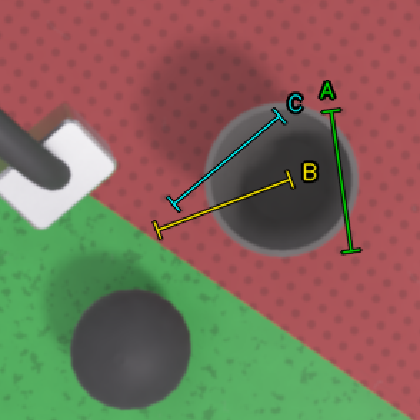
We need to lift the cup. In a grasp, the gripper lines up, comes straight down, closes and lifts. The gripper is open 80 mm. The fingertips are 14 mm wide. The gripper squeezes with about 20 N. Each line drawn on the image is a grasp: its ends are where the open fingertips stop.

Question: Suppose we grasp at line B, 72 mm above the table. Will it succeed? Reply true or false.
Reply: true
